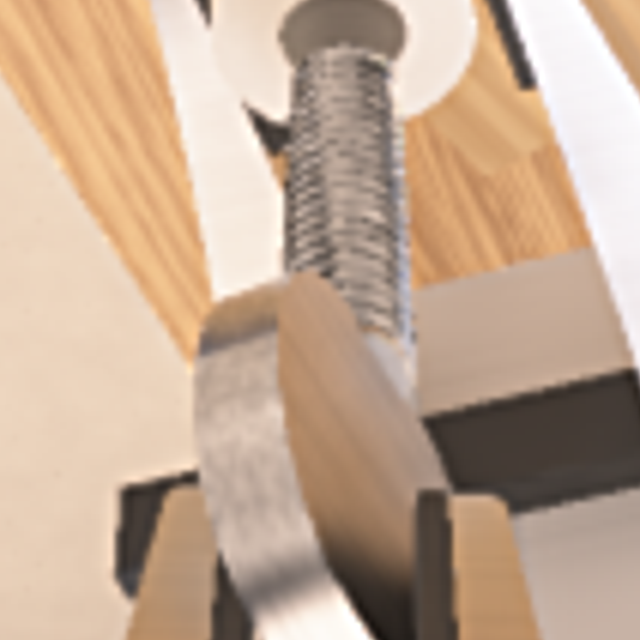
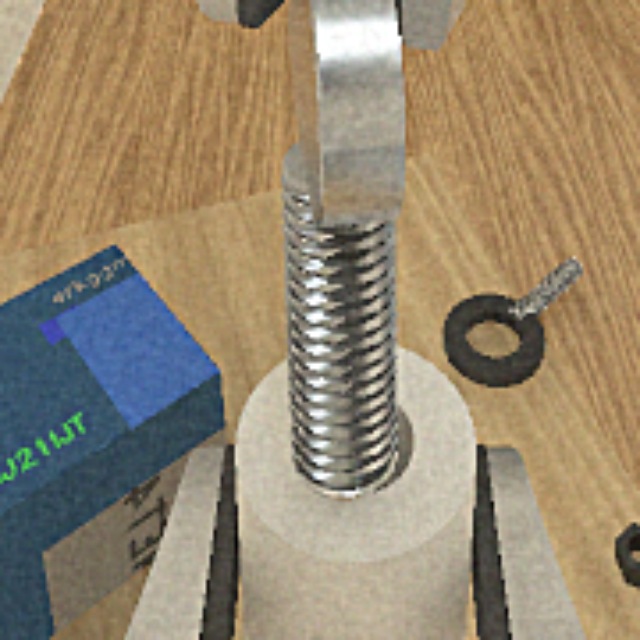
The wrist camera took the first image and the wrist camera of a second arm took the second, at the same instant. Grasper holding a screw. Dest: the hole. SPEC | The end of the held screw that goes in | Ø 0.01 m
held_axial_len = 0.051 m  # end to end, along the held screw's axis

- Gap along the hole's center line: 2.3 mm
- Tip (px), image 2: (344, 455)
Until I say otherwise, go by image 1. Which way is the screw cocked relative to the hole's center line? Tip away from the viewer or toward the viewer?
Away
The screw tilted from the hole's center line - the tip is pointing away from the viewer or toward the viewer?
Away
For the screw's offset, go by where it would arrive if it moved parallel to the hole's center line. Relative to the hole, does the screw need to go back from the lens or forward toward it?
Forward toward the lens, 3.7 mm.
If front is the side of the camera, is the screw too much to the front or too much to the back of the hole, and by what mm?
Too much to the back, 3.7 mm.
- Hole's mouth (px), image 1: (343, 36)
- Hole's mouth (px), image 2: (355, 438)
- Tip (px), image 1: (345, 88)
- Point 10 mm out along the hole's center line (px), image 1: (349, 127)
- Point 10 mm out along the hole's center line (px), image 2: (356, 358)
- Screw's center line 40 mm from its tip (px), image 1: (344, 508)
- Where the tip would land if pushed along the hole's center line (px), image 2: (344, 474)
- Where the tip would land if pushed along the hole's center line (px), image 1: (344, 68)
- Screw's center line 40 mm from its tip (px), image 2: (335, 51)
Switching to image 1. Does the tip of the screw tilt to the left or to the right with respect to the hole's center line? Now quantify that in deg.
Right, 3 degrees
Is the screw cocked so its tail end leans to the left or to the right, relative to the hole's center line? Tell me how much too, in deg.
Left, 3 degrees
